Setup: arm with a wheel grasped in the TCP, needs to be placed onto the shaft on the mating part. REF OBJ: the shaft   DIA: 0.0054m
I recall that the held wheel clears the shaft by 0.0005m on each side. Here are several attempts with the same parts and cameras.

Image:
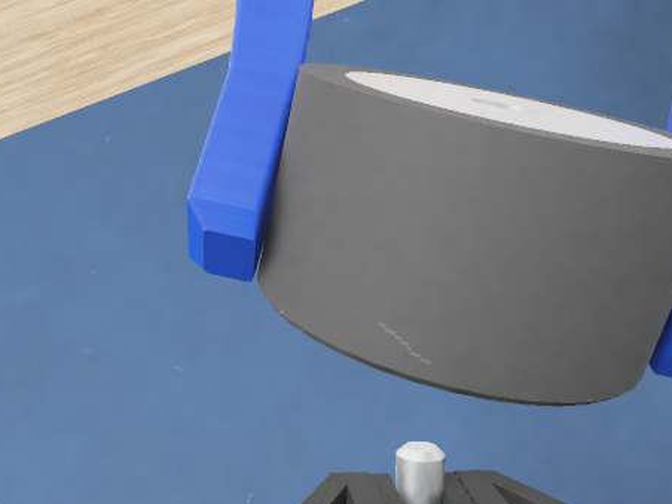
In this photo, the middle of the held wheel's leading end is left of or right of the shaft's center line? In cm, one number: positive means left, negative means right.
-0.14
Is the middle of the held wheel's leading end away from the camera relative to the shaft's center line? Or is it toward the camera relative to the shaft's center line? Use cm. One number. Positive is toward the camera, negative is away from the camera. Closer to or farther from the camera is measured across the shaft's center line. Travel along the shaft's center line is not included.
0.46
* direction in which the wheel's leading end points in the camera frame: [-0.17, 0.90, 0.41]

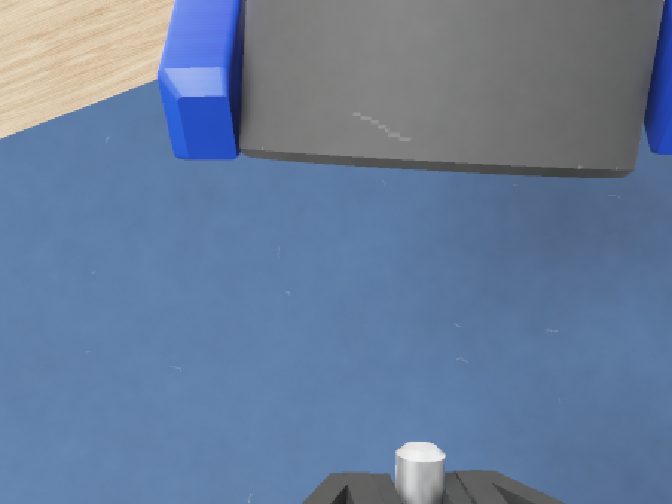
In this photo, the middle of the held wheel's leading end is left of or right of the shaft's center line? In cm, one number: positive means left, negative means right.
0.08
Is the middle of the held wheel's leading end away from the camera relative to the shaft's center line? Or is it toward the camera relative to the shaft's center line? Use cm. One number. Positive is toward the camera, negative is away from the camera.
0.14
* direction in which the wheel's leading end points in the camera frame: [-0.05, 0.97, 0.25]

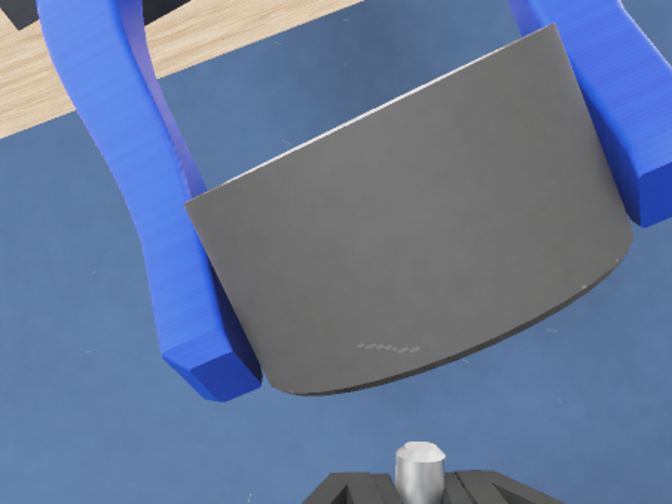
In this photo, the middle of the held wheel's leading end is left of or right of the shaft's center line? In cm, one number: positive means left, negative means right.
-0.13
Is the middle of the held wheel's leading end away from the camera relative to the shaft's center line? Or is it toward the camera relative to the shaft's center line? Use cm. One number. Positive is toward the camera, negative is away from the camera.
0.30
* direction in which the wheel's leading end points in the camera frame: [0.43, 0.88, 0.19]

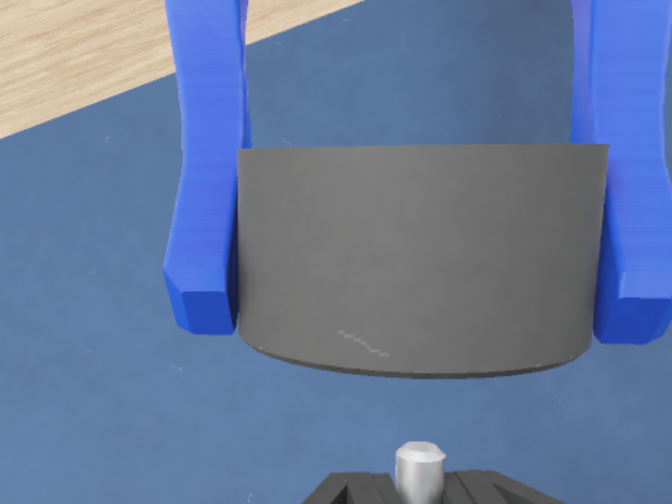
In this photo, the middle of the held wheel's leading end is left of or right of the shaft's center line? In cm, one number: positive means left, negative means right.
0.21
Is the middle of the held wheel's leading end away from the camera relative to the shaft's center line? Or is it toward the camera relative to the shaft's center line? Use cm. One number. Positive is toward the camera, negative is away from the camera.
-0.47
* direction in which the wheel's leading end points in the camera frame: [0.01, 0.97, 0.23]

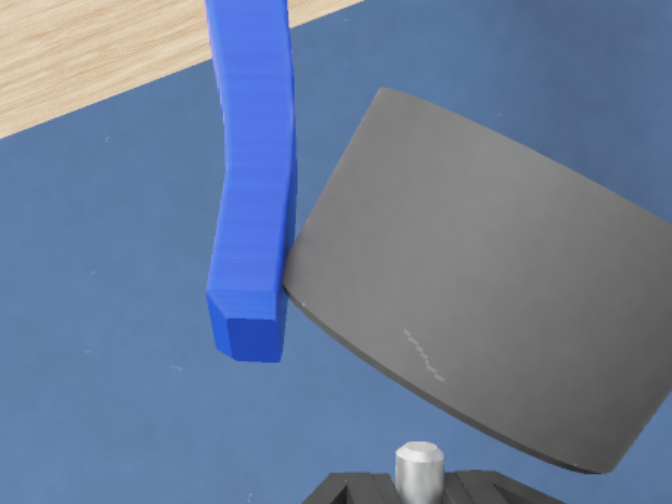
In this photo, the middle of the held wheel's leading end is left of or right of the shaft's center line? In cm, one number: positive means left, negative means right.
-0.13
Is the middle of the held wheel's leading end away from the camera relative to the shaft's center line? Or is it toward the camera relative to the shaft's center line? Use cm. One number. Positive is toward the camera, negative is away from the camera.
0.42
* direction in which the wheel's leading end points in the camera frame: [-0.46, 0.84, 0.27]

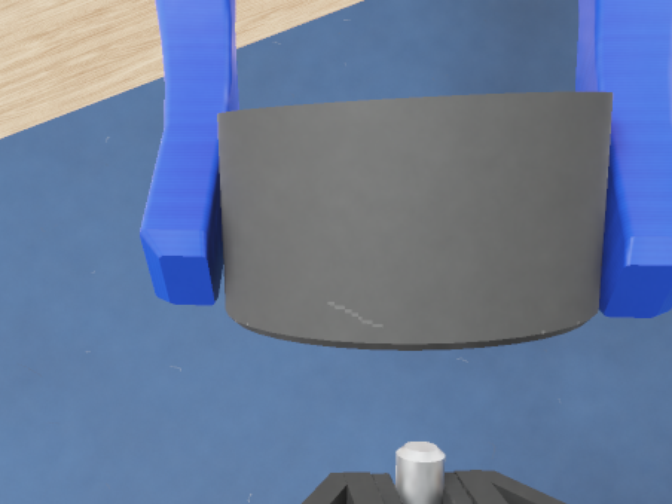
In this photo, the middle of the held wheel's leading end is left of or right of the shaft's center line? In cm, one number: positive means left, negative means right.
0.25
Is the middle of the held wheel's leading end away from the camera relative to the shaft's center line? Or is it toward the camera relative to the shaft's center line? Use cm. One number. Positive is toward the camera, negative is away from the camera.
-0.01
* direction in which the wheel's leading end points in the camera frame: [0.04, 0.97, 0.25]

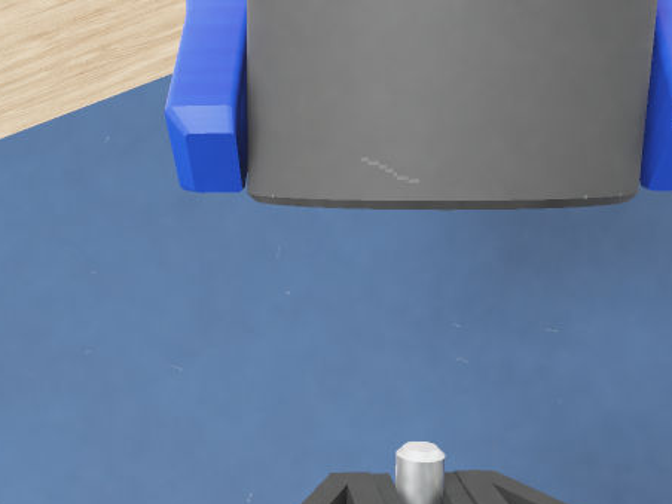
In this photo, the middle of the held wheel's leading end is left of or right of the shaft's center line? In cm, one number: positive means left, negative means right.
0.00
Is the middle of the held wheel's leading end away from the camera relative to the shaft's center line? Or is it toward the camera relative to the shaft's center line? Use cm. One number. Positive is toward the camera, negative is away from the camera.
0.00
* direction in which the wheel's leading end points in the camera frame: [0.01, 0.97, 0.23]

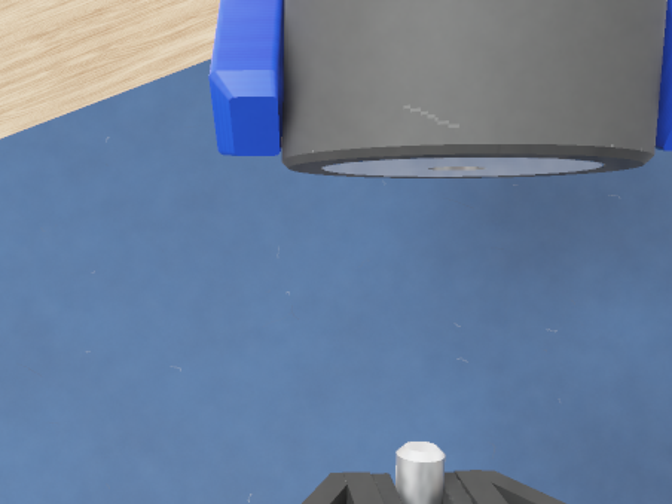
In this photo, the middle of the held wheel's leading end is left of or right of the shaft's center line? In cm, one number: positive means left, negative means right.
-0.24
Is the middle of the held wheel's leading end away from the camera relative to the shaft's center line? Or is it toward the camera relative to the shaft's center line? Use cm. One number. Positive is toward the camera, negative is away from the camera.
-0.65
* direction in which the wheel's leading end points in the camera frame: [-0.01, 0.99, 0.15]
